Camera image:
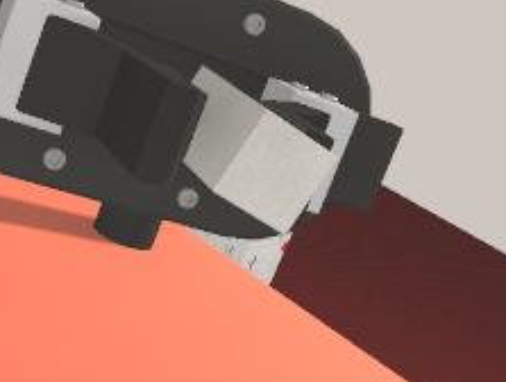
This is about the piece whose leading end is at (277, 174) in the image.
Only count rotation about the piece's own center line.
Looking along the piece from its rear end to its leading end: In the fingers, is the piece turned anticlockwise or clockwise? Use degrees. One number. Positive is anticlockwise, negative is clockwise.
13.7

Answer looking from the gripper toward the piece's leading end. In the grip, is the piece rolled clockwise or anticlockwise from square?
Anticlockwise

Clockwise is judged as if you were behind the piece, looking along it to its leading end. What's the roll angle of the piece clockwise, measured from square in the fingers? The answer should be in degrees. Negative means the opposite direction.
-13.7

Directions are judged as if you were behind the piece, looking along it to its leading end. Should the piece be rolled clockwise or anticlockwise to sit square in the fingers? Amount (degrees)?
13.7° clockwise
